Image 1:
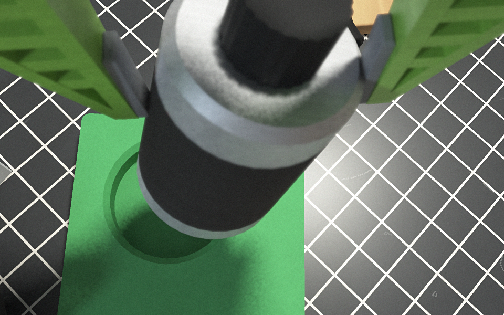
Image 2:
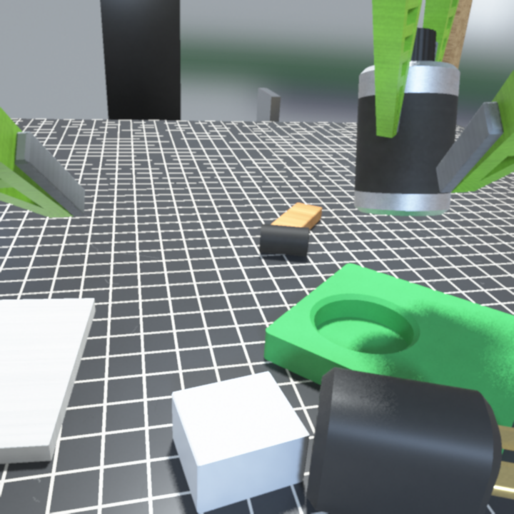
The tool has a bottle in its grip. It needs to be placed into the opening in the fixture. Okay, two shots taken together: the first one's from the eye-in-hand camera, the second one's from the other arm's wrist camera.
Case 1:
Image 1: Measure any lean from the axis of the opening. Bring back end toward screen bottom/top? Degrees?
Toward screen bottom, 10.4°
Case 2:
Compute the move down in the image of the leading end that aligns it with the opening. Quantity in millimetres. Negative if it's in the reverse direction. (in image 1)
-2.9
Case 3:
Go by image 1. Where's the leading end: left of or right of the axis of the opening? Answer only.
right
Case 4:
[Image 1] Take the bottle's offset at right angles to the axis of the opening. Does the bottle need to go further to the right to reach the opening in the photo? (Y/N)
N
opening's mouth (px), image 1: [170, 196]
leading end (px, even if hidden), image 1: [207, 173]
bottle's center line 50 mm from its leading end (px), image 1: [268, 50]
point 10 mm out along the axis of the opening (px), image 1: [168, 190]
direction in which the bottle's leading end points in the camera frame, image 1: [-0.27, 0.43, 0.86]
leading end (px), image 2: [400, 211]
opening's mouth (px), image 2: [364, 320]
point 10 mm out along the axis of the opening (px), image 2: [367, 299]
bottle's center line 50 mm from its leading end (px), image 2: [408, 73]
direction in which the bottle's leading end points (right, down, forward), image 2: [-0.01, 0.98, 0.18]
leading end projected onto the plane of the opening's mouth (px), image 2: [381, 310]
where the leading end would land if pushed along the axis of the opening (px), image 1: [207, 206]
